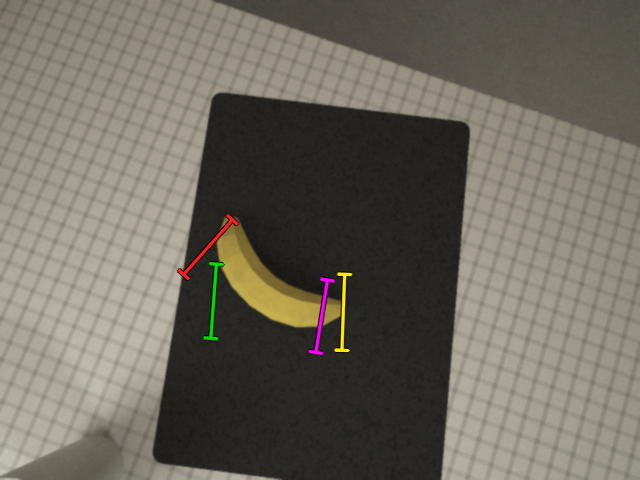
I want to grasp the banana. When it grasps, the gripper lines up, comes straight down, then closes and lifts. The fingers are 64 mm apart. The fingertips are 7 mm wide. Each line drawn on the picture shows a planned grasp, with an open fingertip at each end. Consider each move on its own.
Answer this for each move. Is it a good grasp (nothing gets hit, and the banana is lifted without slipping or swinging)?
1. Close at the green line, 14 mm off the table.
No
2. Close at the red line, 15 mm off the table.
No
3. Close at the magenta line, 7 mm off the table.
Yes
